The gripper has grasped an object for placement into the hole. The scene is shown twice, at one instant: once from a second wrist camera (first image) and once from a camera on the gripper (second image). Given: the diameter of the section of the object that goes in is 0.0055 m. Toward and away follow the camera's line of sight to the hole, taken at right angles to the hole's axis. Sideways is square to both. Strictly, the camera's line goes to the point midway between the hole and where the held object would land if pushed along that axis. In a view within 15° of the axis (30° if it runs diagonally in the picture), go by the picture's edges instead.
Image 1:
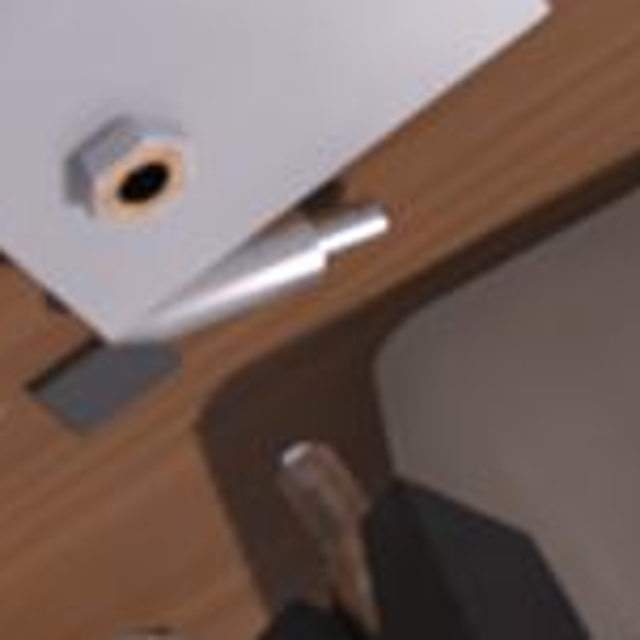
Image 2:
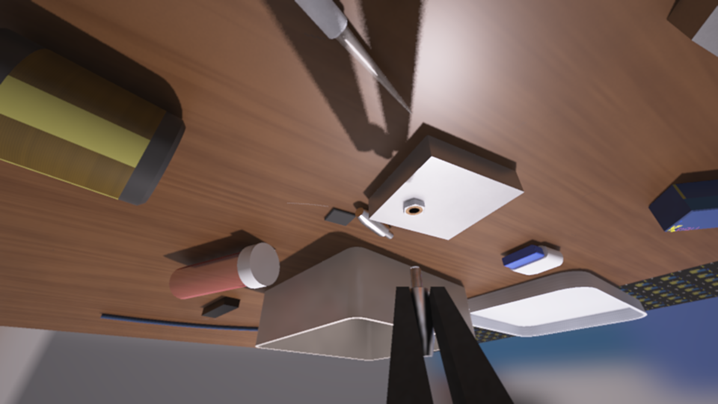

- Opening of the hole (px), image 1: (143, 183)
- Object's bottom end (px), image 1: (298, 458)
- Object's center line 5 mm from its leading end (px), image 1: (330, 502)
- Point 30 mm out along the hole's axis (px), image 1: (290, 408)
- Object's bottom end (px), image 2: (414, 267)
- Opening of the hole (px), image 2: (414, 210)
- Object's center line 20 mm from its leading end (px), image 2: (419, 309)
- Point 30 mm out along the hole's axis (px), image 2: (420, 261)
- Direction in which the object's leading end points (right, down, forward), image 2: [-0.02, -0.86, 0.50]
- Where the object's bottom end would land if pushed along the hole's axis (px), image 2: (408, 212)
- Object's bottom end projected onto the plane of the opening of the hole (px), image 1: (138, 207)
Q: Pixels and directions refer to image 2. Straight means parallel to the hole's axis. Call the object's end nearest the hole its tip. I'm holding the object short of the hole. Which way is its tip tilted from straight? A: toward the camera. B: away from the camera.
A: A
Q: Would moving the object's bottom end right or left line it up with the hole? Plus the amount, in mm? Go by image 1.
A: 1.8 mm right
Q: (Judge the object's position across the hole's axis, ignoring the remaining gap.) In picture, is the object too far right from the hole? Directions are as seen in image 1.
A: No
